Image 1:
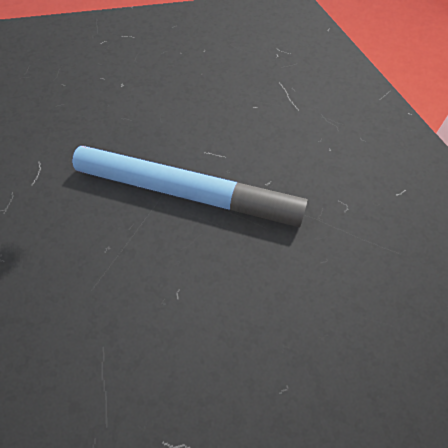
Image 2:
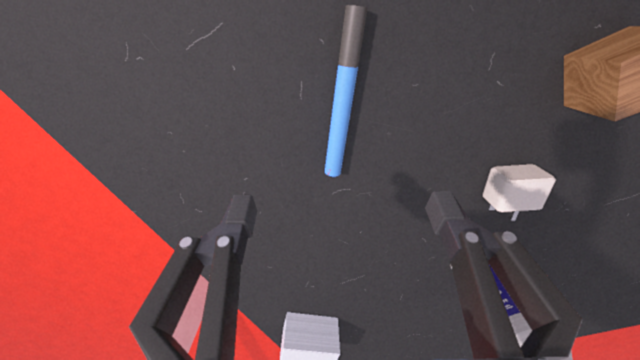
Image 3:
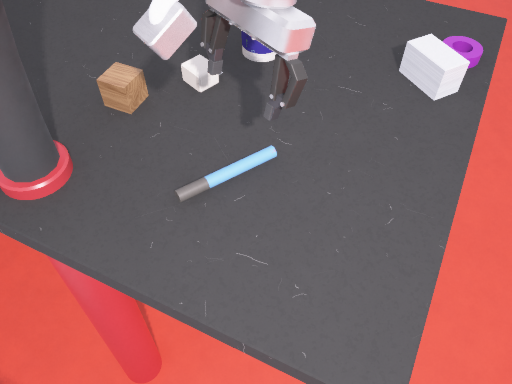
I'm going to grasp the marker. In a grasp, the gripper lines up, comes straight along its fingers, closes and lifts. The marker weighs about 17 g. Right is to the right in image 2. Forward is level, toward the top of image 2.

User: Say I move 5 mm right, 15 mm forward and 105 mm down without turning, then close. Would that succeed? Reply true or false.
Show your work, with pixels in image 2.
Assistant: Open fingertips: (286, 113) and (390, 110)
Their height above the table: 25 mm
Way in: clear.
Between the pads: nothing. They close 8 mm short of it.
Answer: false
